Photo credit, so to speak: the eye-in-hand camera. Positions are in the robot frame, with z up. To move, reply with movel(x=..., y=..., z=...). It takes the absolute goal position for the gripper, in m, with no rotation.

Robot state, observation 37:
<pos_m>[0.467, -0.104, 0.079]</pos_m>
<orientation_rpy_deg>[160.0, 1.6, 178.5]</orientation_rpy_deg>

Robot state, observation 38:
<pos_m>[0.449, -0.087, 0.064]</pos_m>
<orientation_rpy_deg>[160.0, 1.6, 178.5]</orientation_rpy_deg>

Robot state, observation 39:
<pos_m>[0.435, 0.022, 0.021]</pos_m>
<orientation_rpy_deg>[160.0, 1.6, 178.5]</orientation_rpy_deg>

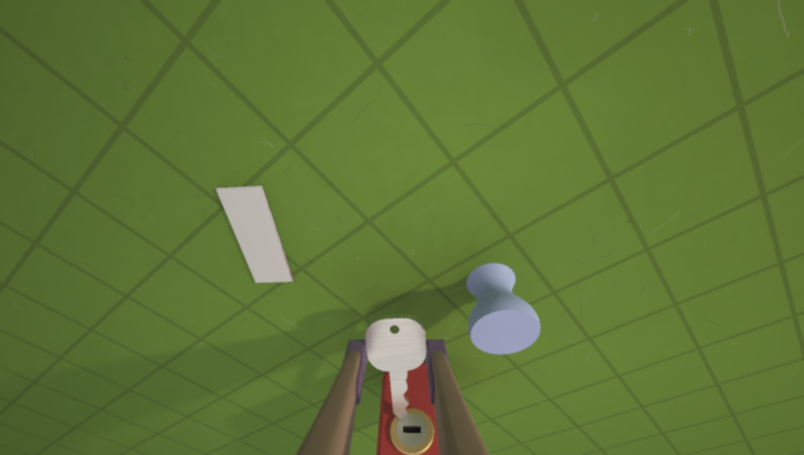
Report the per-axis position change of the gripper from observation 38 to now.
[-0.014, 0.109, -0.043]

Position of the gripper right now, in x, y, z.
[0.435, 0.022, 0.021]
